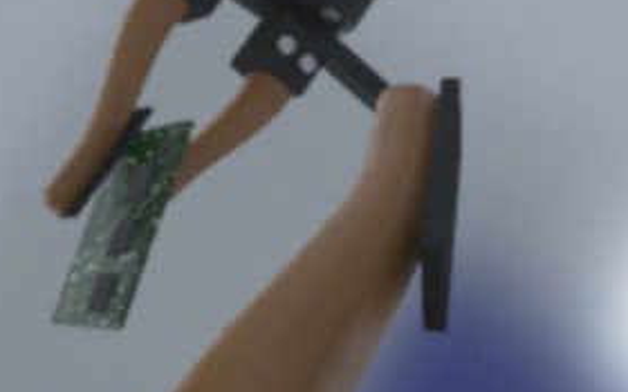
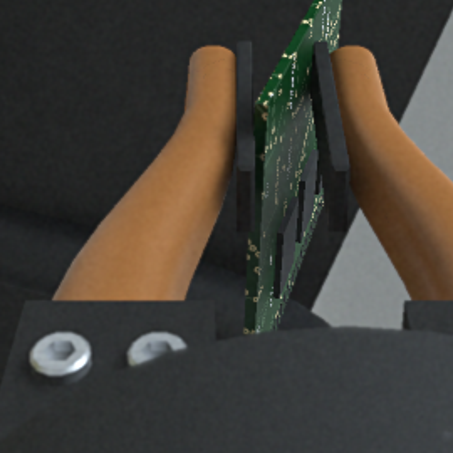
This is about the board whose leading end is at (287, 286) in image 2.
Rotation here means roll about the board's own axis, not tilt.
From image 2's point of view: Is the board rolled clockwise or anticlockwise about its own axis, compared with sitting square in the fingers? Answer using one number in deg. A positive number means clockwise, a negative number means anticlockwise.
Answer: 16.0
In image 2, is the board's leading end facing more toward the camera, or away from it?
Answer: away
